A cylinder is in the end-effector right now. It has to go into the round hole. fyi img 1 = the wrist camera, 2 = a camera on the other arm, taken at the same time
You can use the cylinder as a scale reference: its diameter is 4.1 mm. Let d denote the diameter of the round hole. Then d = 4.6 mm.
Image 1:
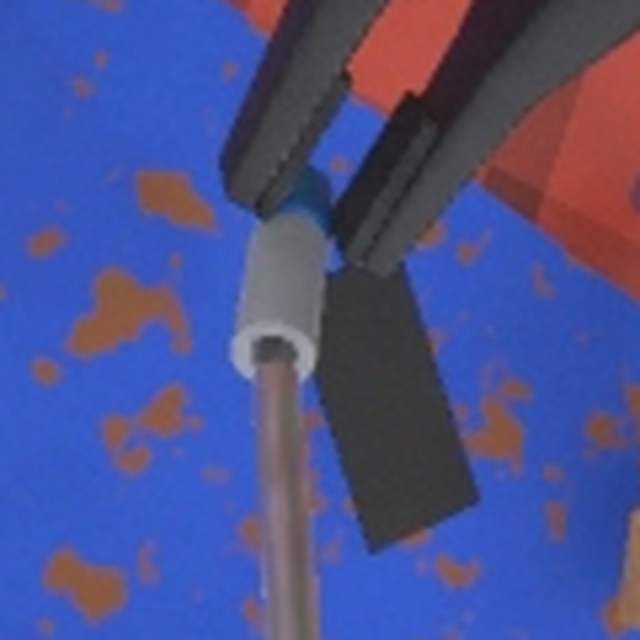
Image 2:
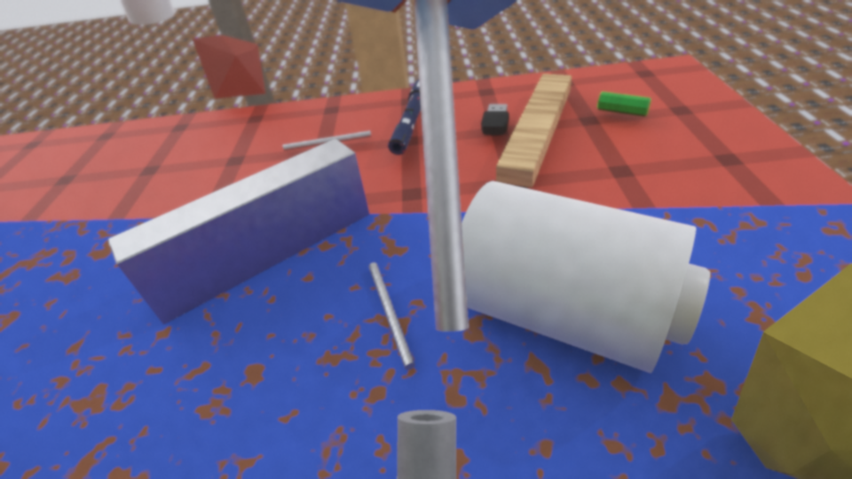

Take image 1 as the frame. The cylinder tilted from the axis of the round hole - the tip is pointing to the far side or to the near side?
Far side
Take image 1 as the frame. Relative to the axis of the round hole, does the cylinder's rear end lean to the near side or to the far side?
Near side
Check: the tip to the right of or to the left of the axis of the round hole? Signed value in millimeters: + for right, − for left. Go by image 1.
0.6
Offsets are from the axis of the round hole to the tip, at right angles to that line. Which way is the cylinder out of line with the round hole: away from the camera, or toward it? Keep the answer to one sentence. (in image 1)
It is out of line toward the camera.
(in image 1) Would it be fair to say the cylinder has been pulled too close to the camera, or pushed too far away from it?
pulled
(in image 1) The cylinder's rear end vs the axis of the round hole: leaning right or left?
Right
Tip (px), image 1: (276, 380)
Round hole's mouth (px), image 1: (273, 355)
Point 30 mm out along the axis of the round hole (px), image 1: (237, 606)
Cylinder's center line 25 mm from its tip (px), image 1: (289, 587)
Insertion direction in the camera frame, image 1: [0.09, -0.50, 0.86]
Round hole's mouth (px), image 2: (426, 416)
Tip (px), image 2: (452, 327)
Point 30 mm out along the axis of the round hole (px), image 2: (427, 205)
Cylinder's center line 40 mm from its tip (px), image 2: (430, 9)
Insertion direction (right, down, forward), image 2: [-0.01, 0.99, -0.14]
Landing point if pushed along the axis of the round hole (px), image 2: (452, 432)
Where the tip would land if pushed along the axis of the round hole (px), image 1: (289, 285)
